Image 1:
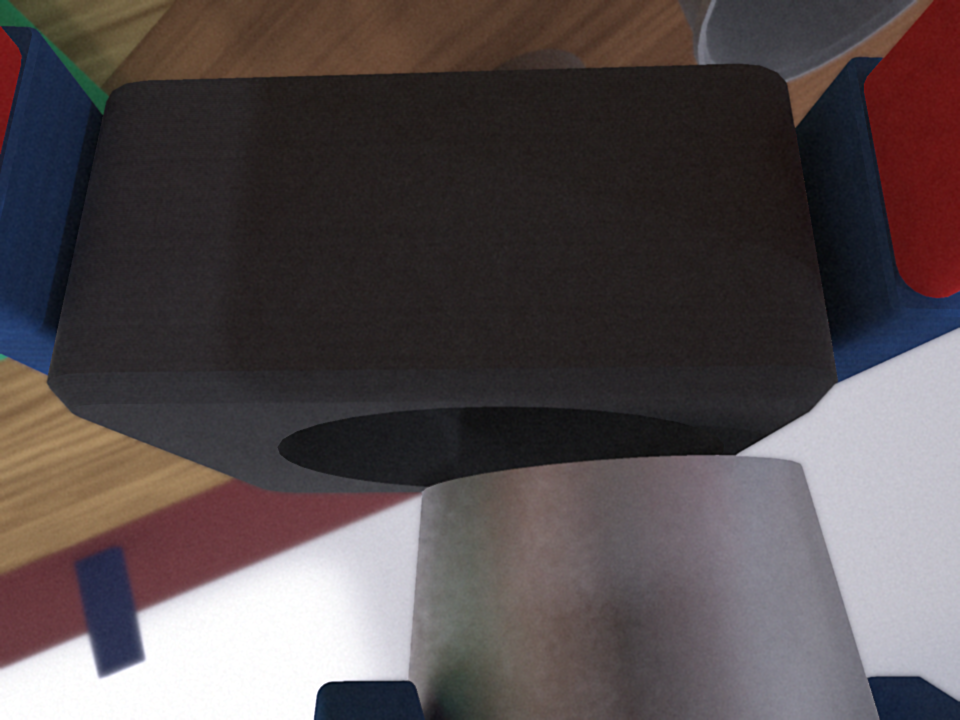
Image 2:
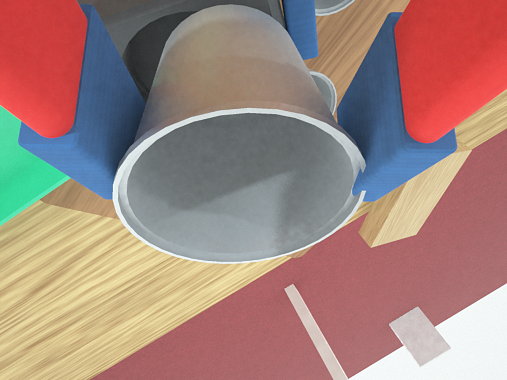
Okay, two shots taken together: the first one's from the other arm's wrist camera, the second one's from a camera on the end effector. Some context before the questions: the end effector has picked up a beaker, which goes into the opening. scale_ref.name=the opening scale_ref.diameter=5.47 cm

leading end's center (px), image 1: (604, 485)
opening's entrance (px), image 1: (499, 460)
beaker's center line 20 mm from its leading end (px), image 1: (623, 671)
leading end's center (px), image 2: (230, 74)
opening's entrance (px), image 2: (202, 92)
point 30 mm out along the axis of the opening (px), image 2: (197, 155)
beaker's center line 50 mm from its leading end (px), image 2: (243, 202)
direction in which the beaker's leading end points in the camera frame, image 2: [-0.10, -0.79, 0.61]
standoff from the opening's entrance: 4 mm
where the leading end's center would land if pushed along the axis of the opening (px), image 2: (230, 66)
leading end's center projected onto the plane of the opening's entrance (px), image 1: (602, 450)

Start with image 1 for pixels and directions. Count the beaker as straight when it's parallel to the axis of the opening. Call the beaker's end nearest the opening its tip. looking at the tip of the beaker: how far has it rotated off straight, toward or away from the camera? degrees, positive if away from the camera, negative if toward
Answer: -2°

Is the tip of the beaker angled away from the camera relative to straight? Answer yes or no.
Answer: no

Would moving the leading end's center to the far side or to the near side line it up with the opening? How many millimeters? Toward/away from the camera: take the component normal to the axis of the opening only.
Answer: far side, 6 mm

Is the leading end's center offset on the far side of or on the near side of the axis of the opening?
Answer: near side

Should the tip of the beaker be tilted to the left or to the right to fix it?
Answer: The tip should be tilted to the right.

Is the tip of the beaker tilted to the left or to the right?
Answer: The tip is tilted to the left.

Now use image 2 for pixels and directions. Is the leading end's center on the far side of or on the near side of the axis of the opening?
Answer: near side

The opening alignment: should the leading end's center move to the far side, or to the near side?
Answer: far side
